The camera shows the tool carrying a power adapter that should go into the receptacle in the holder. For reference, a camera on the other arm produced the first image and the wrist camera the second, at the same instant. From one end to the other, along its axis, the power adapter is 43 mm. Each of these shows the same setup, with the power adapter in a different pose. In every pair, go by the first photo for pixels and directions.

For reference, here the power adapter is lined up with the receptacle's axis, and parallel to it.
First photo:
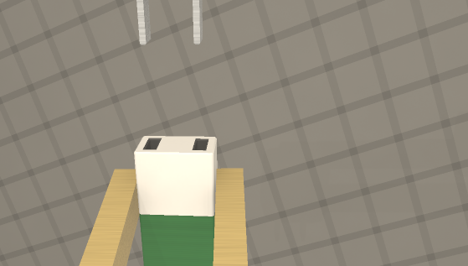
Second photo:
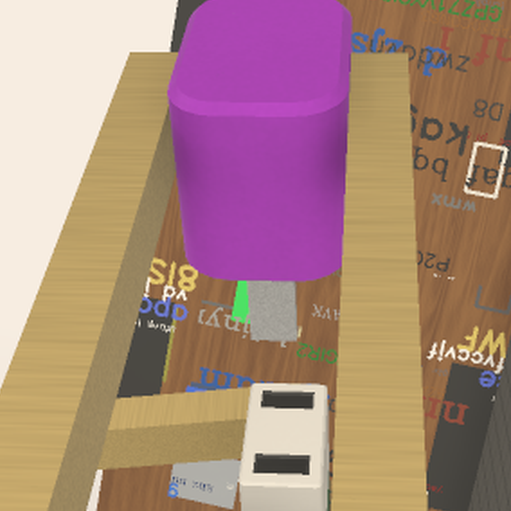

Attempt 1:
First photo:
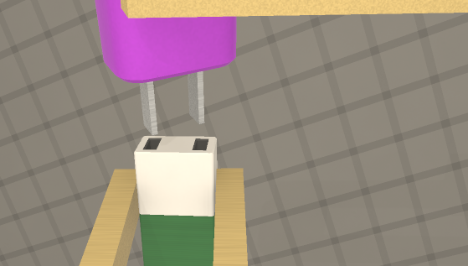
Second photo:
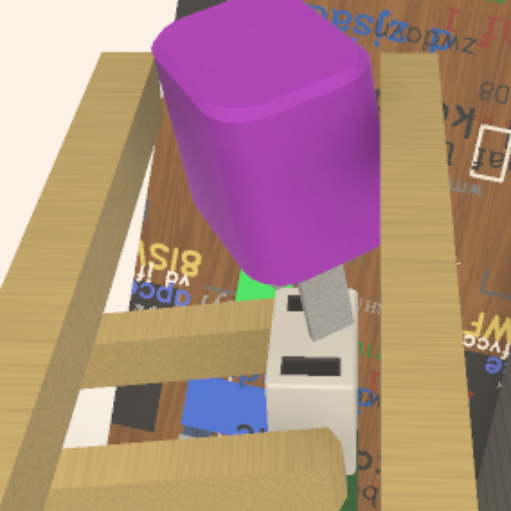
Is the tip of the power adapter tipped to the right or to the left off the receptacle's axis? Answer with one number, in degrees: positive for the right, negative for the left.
1

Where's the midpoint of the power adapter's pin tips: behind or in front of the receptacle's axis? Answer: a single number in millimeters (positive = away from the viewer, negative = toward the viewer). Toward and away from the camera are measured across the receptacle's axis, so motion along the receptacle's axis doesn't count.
0.0

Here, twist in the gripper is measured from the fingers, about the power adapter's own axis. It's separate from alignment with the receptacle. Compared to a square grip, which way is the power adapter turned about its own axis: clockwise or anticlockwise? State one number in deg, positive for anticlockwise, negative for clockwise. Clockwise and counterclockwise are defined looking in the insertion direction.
29

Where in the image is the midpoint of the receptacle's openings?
[176, 144]

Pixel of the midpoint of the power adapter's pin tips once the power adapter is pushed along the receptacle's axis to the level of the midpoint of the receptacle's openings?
[175, 144]

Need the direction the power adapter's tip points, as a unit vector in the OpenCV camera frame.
[0.04, 0.82, 0.58]
